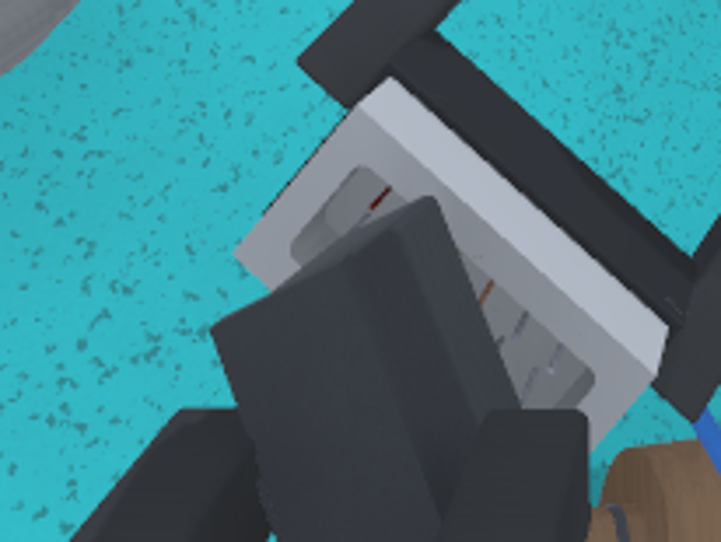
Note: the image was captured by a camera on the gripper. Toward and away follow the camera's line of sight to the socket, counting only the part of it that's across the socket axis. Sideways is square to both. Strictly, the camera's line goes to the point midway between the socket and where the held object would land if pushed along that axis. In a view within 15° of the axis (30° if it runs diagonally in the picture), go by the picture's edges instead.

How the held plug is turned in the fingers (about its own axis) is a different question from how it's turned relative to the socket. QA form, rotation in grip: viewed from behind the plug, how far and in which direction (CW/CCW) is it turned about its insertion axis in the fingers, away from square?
26° CCW
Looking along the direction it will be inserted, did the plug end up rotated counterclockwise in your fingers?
Yes
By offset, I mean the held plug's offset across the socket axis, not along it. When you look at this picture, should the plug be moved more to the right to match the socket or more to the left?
left
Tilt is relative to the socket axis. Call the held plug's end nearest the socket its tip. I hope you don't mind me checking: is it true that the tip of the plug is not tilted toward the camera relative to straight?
Yes
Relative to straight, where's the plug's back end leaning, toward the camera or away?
It's leaning toward the camera.
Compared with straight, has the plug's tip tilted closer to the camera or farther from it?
Farther from the camera.
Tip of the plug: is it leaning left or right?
Right.
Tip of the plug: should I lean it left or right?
Left.
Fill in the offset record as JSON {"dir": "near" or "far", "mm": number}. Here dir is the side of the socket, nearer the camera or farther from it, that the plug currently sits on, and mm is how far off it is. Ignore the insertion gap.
{"dir": "far", "mm": 2.1}
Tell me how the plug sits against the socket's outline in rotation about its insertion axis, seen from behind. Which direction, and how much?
Clockwise, 22 degrees
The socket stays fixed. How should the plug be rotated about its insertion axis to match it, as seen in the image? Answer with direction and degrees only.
counterclockwise 22 degrees
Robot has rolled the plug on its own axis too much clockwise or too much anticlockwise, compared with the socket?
clockwise
